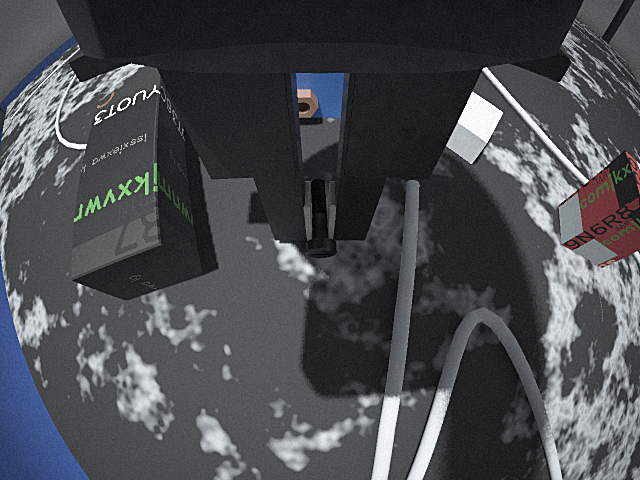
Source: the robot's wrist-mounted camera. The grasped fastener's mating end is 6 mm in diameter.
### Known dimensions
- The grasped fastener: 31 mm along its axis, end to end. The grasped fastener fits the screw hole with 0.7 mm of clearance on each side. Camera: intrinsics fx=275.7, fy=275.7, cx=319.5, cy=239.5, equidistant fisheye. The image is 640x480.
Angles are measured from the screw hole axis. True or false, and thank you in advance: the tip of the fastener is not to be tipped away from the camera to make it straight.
False
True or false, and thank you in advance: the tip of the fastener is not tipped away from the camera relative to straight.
True
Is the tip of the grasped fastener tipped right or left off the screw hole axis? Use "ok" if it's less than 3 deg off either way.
ok
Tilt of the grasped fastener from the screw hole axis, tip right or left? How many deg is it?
left, 1 deg
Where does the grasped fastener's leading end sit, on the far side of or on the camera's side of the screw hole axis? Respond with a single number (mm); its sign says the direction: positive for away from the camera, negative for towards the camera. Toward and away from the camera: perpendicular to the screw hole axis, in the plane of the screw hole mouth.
5.3
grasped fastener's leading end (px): (317, 181)
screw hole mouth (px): (302, 107)
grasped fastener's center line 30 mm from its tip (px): (321, 252)
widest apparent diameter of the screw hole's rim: 15 px
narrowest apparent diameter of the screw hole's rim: 11 px
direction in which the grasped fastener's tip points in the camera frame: [-0.04, -0.94, 0.33]
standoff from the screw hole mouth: 39.7 mm
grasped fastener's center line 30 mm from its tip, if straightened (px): (319, 251)
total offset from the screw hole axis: 8.6 mm
